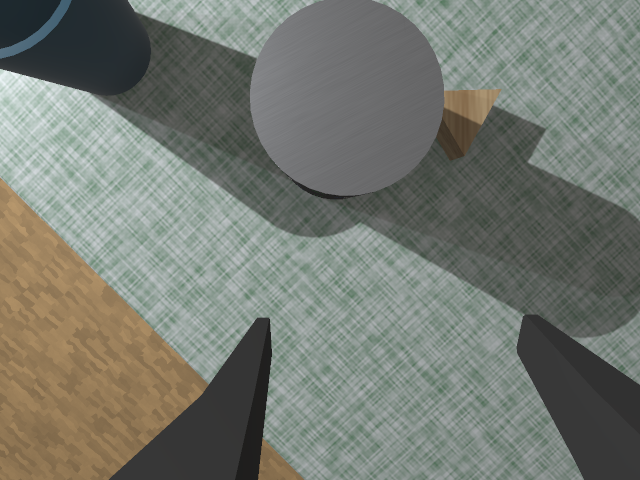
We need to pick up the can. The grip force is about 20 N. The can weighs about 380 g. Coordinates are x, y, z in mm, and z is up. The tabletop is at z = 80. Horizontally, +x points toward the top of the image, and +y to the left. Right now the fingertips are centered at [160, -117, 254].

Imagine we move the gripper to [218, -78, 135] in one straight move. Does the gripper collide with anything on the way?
Yes

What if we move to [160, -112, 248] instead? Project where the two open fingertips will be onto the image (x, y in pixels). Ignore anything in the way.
[252, 328] and [488, 325]

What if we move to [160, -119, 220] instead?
[288, 306] and [481, 304]

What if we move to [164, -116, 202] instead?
[281, 282] and [455, 280]
